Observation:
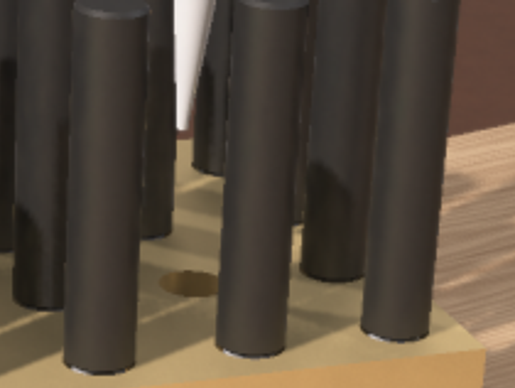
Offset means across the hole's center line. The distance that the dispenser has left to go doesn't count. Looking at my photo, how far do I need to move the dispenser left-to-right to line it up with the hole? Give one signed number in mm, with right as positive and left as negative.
+4.2 mm
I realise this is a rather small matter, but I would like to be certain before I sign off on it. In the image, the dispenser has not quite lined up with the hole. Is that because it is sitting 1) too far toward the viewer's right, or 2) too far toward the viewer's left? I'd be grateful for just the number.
2
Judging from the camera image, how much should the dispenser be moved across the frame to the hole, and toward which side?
4.2 mm toward the right
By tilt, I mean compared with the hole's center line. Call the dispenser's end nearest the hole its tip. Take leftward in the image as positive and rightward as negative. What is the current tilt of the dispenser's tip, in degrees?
3°
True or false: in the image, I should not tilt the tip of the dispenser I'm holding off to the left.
True
